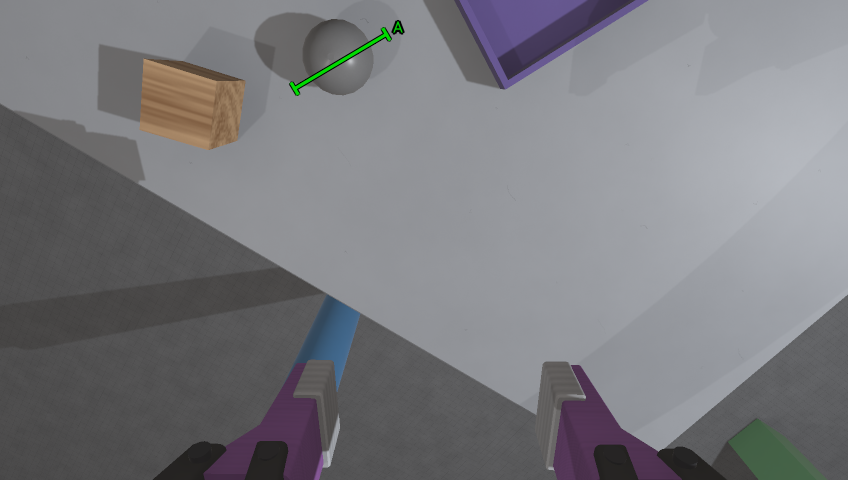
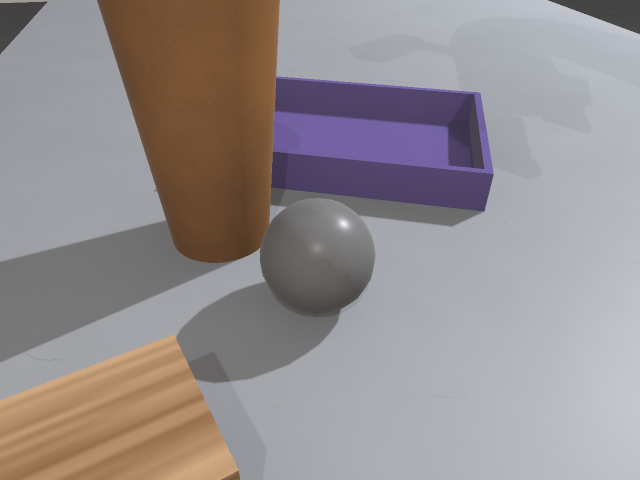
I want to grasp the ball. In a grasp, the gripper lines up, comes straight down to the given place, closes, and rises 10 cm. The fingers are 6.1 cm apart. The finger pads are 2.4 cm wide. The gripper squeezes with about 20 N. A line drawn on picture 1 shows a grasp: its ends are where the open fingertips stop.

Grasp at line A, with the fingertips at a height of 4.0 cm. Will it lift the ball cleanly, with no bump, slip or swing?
No.
